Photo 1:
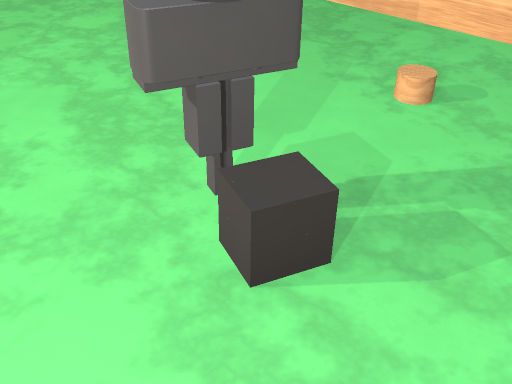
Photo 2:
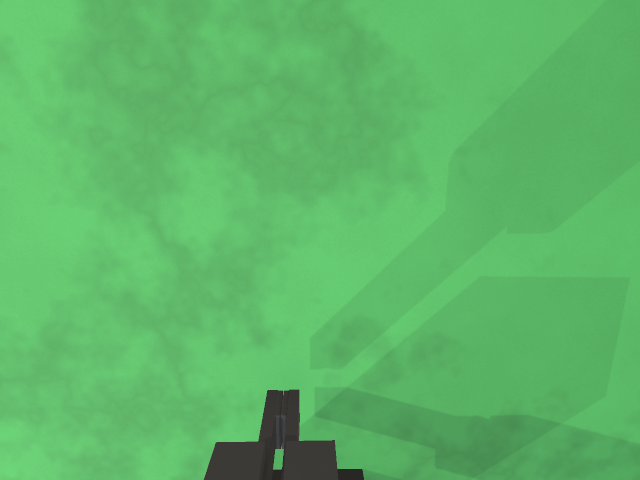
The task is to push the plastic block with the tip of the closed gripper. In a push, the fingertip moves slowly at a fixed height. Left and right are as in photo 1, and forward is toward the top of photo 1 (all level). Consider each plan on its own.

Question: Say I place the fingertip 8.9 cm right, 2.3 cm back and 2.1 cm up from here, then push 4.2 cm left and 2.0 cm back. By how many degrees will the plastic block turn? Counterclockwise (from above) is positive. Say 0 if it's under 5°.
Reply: 0

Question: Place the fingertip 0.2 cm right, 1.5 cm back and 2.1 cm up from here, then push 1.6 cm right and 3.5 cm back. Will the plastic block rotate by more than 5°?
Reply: Yes

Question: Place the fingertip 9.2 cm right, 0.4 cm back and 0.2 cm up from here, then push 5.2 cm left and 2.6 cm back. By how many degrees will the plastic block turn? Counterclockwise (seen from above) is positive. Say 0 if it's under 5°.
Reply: 9

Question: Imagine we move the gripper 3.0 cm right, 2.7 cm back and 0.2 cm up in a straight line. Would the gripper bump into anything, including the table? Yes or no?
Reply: Yes

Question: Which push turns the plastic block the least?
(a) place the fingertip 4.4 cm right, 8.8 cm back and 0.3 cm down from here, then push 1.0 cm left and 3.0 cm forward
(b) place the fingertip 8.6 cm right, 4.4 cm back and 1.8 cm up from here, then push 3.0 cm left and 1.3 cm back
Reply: (a)
